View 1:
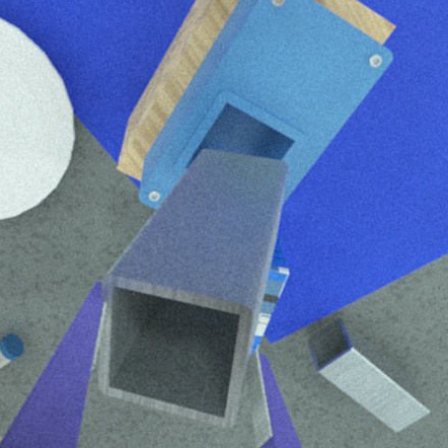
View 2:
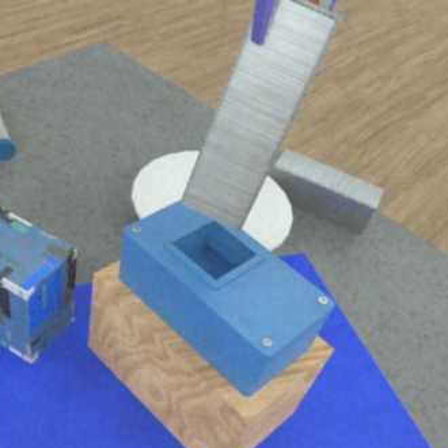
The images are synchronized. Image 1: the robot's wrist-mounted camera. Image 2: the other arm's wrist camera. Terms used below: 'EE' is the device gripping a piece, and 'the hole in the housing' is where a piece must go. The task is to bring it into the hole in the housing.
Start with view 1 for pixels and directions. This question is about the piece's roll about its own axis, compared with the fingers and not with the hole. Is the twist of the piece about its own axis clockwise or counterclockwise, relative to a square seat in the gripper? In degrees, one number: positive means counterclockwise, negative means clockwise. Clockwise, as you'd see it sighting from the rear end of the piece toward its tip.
26
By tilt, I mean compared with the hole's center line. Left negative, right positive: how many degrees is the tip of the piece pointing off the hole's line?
13°
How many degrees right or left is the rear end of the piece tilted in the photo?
13° left.
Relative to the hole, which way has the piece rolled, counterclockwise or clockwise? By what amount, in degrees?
26 degrees counterclockwise
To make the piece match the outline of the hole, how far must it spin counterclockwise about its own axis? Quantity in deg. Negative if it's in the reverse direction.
-26
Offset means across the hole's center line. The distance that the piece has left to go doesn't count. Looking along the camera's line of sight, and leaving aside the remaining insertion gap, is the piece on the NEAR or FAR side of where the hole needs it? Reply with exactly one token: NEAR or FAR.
FAR
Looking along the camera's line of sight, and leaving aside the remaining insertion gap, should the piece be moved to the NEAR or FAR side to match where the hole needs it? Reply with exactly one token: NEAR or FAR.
NEAR
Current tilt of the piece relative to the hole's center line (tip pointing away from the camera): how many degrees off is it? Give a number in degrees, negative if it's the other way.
10
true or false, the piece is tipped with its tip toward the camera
false
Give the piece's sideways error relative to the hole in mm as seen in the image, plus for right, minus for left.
-3 mm
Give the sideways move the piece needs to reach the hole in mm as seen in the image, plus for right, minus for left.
+3 mm
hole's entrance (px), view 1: (239, 154)
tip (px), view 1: (239, 195)
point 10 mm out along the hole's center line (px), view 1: (242, 165)
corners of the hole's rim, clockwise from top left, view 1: (226, 102), (295, 140), (250, 202), (184, 167)
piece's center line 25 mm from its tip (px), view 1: (225, 225)
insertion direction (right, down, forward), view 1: [0.00, -0.46, 0.89]
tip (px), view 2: (217, 205)
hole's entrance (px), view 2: (214, 248)
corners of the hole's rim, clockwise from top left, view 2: (171, 242), (213, 219), (257, 254), (215, 280)
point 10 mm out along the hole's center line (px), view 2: (219, 233)
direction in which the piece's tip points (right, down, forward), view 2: [-0.32, 0.74, 0.59]
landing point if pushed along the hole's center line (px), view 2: (206, 242)
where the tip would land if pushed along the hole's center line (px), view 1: (233, 165)
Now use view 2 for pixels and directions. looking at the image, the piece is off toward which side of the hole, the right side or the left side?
the left side
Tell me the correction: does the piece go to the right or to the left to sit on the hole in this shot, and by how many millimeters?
To the right, 5 millimeters
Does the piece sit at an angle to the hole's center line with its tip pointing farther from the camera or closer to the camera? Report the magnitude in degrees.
15 degrees closer
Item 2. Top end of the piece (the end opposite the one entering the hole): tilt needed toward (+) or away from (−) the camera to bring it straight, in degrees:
15°
